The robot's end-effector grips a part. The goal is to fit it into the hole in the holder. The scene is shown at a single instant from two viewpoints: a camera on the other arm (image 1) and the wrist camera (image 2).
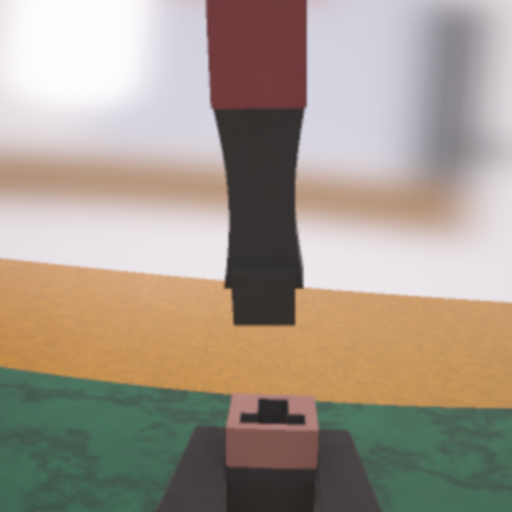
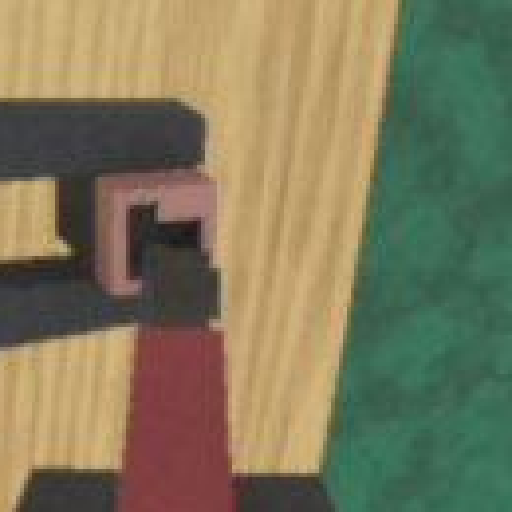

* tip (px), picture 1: [265, 308]
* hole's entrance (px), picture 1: [272, 410]
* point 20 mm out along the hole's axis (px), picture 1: [276, 281]
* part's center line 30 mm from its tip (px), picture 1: [259, 93]
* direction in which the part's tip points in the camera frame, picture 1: [0.01, 0.87, 0.49]
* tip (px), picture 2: [181, 280]
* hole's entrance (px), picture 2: [165, 239]
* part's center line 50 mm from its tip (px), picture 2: [176, 483]
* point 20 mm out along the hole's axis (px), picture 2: [230, 296]
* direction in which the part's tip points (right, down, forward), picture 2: [0.02, -0.13, 0.99]
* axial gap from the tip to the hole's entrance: 17.2 mm
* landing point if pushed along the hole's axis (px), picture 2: [128, 231]
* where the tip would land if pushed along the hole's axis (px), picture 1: [262, 423]

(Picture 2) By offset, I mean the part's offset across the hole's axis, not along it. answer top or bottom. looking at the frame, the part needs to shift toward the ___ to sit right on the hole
bottom

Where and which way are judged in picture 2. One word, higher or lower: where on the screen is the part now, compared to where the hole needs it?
higher

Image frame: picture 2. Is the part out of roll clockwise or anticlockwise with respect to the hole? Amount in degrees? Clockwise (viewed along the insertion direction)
0°

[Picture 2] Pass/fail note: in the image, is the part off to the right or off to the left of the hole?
Off to the left

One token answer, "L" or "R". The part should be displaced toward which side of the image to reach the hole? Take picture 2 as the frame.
R

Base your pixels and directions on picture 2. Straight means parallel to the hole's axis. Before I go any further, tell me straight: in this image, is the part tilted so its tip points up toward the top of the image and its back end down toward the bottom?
No

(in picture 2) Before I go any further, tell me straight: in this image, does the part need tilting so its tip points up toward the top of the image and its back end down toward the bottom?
Yes

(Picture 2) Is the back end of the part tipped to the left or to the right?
left

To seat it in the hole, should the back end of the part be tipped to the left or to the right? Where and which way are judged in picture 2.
right
